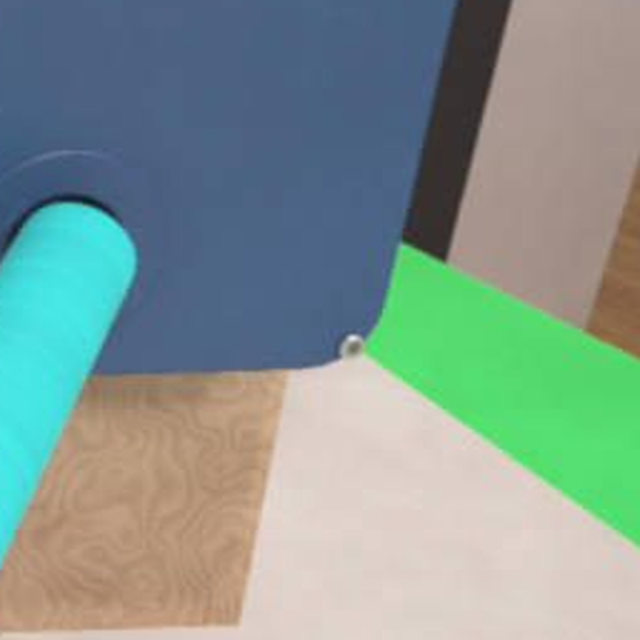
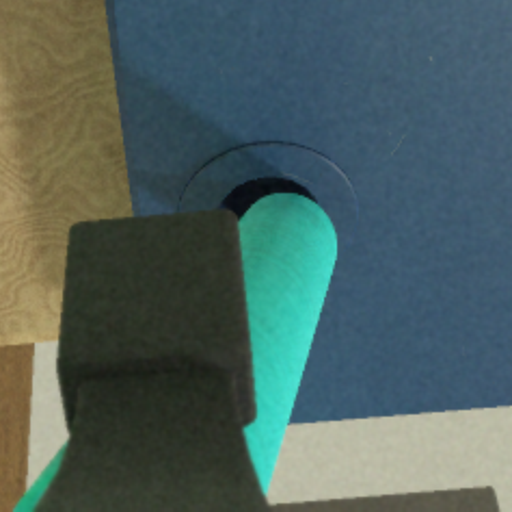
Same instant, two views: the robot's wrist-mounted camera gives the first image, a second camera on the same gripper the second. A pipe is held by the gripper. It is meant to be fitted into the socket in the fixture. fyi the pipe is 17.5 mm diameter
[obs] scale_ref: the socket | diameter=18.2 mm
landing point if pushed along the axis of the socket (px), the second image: (282, 216)

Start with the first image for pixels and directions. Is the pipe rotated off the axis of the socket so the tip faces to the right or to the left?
right

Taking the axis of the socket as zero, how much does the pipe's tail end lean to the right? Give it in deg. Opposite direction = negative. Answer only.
-30
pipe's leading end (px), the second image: (286, 243)

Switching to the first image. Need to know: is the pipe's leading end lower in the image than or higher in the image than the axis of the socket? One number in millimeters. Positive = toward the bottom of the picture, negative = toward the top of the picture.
-2.6

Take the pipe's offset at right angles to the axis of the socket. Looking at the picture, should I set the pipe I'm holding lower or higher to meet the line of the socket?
lower
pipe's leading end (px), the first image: (76, 254)

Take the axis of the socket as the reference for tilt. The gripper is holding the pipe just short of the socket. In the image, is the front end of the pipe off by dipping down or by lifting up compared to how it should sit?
up
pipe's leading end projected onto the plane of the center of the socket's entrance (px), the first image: (63, 235)
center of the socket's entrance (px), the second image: (268, 219)
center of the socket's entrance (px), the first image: (64, 250)
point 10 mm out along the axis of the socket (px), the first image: (82, 278)
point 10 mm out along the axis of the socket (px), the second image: (273, 259)
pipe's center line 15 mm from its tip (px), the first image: (45, 310)
